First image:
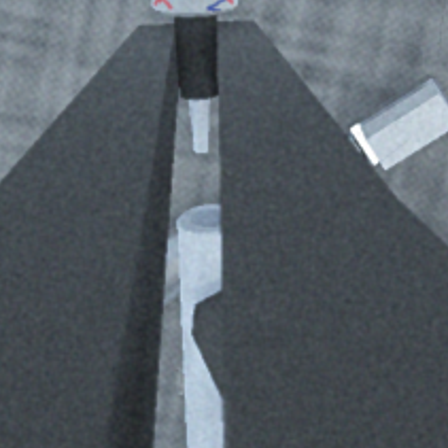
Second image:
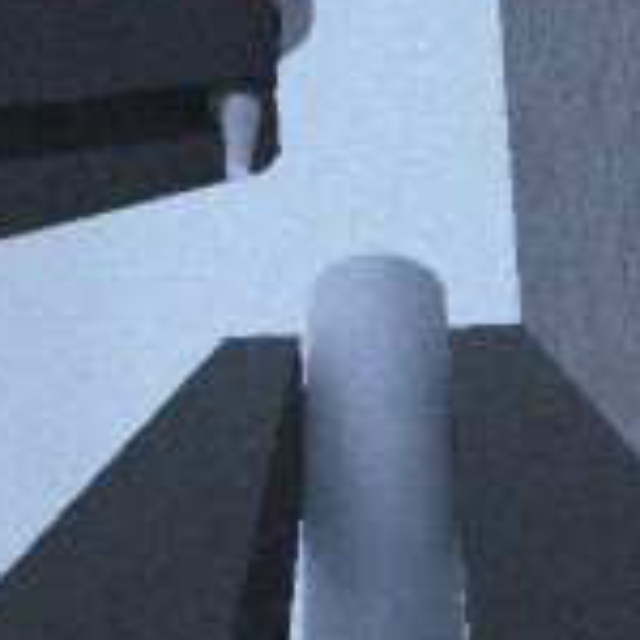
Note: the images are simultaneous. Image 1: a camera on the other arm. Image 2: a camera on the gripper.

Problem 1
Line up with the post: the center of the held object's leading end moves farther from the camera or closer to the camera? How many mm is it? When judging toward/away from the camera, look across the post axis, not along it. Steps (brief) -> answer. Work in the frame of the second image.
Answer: The second image: leading end at (376, 299), post at (237, 172)
The first image: leading end at (211, 217), post at (201, 150)
Let g be the gap along the axis, d the offset away from the second image's camera, and s the offset to the right in the second image
s ≈ 10.8 mm
In the second image it looks 8.7 mm out along the axis: 0.68 g + 0.73 d - 0.04 s = 8.7
In the first image it looks 10.0 mm out along the axis: 0.94 g - 0.34 s = 10.0
Solving: g = 14.5 mm, d = -1.0 mm
Answer: 1.0 mm farther

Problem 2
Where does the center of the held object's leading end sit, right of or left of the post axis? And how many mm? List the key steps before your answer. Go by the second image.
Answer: Leading end at (376, 299), post at (237, 172)
Gap along the axis ≈ 14.5 mm
Pushed straight on, it lands at (373, 165)
Its miss has a component of 135.5 px right
Scale that way ≈ 12.54 px/mm
Offset = 135.5 / 12.54 = 10.8 mm
Answer: 10.8 mm right
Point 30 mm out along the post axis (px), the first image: (209, 355)
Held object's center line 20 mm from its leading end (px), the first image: (216, 342)
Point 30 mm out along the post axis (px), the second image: (218, 476)
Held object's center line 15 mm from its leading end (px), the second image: (379, 462)
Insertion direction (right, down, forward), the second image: [-0.02, -0.67, 0.74]
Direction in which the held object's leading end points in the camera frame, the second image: [-0.02, -0.67, 0.74]
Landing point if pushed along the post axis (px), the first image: (207, 125)
